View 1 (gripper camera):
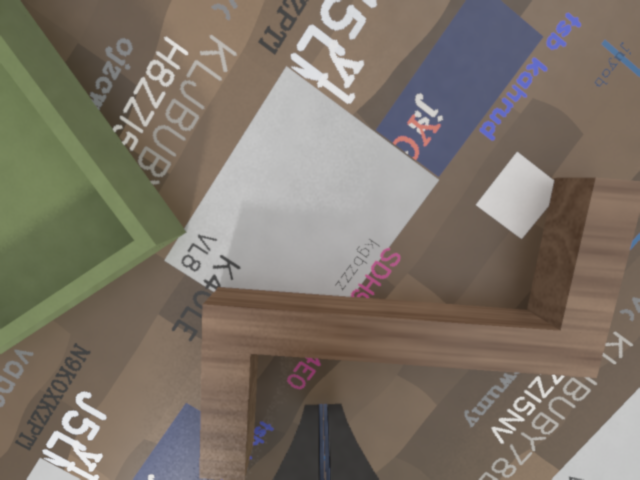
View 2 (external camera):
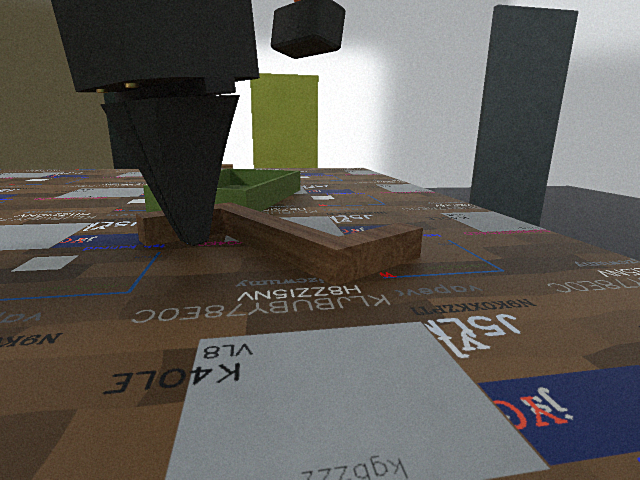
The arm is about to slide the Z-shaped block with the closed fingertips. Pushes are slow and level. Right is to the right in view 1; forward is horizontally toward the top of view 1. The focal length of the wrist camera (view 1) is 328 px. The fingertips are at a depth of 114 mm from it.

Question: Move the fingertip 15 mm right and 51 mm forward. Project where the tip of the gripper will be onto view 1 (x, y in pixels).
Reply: (371, 272)

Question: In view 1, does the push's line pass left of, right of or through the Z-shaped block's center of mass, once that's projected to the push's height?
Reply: Left of it

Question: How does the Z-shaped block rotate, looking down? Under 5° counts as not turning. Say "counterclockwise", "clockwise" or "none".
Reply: clockwise
